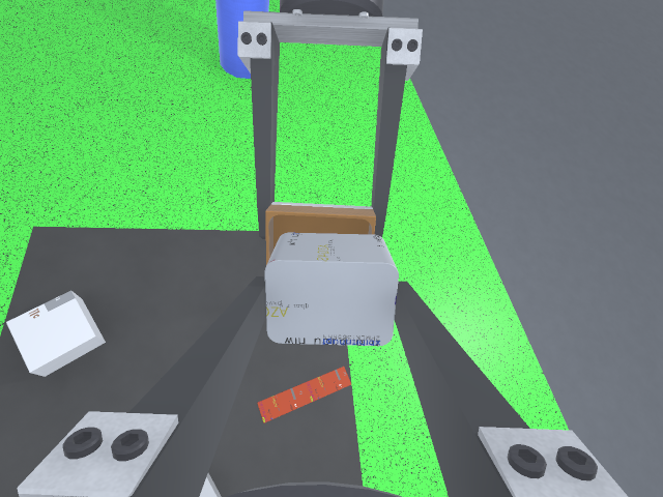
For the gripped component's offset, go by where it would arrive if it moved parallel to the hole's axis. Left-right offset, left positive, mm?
-7.1 mm
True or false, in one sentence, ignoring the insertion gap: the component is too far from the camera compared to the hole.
True, it is too far from the camera.
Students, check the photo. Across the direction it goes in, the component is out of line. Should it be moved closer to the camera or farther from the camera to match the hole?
Closer
